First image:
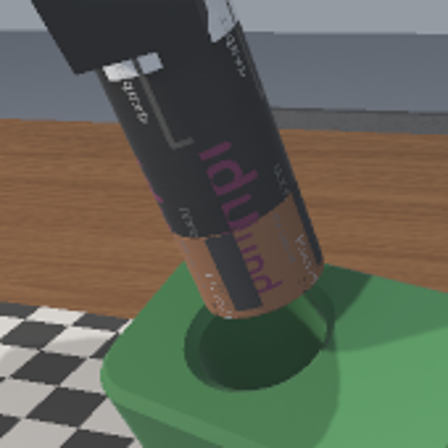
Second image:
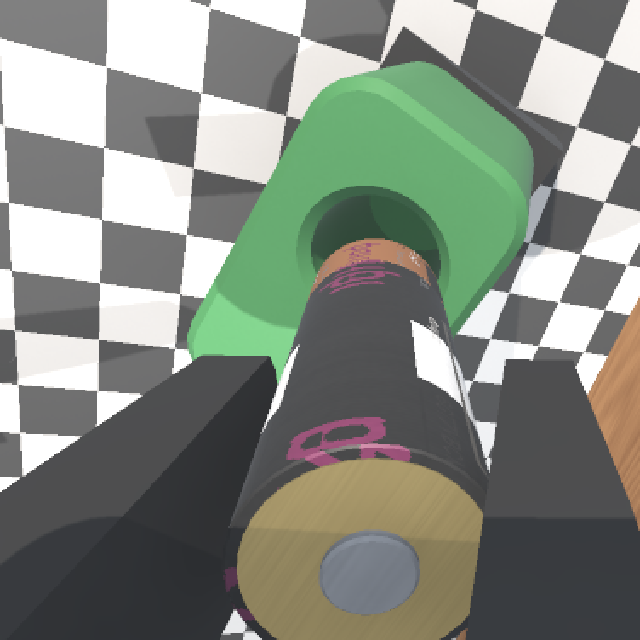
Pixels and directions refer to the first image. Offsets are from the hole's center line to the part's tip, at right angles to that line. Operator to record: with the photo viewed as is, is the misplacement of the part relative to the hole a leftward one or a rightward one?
Rightward
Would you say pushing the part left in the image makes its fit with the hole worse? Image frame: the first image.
No
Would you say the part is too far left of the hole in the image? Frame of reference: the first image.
No
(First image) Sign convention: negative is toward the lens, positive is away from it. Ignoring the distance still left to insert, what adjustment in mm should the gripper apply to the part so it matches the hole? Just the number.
-1
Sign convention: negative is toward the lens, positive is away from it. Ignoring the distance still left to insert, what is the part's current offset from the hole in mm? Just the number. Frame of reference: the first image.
1
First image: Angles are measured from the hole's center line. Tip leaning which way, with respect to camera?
Toward the camera.
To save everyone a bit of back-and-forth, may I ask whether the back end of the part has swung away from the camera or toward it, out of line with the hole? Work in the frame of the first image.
Away
